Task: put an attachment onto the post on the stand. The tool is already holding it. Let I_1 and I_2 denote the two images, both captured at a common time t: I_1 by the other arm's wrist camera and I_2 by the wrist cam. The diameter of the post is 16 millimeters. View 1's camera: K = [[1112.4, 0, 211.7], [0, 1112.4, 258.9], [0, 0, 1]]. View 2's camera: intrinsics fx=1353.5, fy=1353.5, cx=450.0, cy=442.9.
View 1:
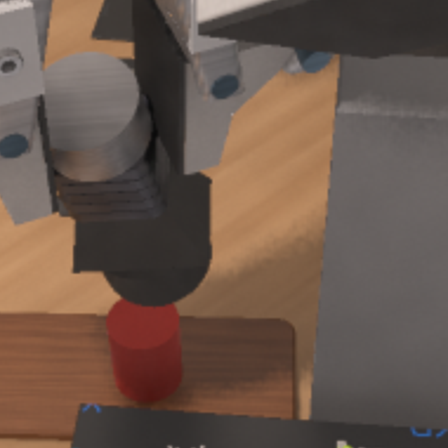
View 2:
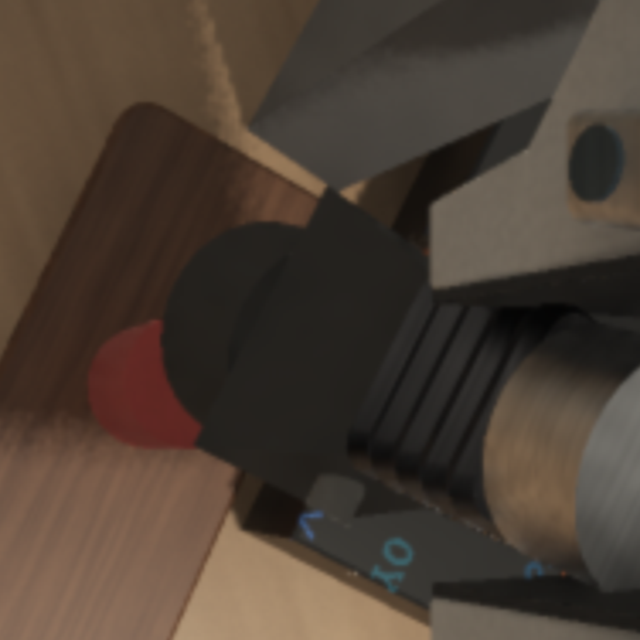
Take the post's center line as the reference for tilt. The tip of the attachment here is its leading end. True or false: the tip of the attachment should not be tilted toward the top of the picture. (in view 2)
True
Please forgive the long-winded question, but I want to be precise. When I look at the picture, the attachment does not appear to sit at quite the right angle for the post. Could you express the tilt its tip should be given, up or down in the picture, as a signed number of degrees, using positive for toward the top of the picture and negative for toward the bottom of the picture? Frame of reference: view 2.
-16°
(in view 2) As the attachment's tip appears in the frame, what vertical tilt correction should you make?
Tip tilted down
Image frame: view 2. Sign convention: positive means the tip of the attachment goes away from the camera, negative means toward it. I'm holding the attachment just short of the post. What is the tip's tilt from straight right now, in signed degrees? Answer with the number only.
-9
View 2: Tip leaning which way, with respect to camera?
Toward the camera.
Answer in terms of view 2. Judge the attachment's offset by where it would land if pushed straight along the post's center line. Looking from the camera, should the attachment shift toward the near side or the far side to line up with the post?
Near side
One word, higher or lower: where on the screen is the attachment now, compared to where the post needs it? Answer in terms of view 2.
higher
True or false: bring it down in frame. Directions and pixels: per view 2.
True
